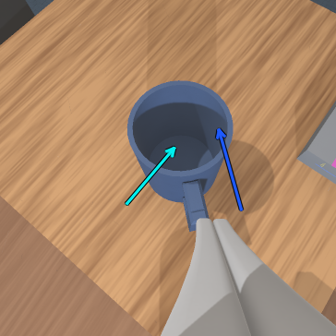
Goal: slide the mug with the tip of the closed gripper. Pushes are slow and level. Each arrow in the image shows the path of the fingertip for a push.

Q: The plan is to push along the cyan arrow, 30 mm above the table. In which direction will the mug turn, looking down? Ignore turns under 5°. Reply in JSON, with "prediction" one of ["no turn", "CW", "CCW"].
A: {"prediction": "CW"}
